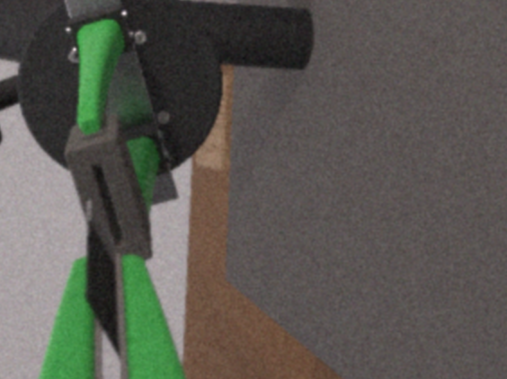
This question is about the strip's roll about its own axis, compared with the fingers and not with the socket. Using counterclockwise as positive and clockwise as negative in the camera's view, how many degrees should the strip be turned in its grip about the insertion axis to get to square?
-25.6°
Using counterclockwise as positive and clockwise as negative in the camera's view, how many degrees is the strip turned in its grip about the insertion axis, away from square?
+25.6°
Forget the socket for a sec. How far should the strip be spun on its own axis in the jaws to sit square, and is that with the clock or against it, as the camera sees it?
25.6 degrees with the clock
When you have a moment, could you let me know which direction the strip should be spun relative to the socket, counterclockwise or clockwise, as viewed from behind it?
Clockwise
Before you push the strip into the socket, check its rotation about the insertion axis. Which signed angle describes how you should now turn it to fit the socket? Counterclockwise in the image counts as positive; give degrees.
-10.4°
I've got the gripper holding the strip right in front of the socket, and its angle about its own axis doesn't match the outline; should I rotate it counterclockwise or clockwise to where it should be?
Rotate it 10.4° clockwise.
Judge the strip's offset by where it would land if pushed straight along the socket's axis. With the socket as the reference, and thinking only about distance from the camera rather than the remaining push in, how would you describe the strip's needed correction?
Closer to the camera
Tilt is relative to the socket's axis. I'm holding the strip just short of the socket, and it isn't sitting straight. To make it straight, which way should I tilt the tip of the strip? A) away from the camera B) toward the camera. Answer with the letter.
A
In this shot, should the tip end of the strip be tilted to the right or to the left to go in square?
It should be tilted to the right.
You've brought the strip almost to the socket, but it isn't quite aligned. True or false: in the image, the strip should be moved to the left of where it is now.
True
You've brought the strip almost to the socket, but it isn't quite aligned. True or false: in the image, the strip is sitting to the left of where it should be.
False
